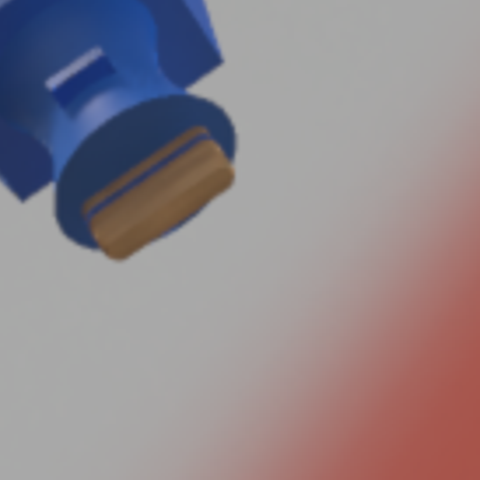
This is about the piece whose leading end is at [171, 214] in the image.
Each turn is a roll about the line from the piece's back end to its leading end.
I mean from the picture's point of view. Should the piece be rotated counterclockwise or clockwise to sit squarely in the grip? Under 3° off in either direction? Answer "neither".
Clockwise
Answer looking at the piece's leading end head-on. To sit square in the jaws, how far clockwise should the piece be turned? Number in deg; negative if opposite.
6
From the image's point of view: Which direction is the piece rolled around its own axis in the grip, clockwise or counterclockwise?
Counterclockwise
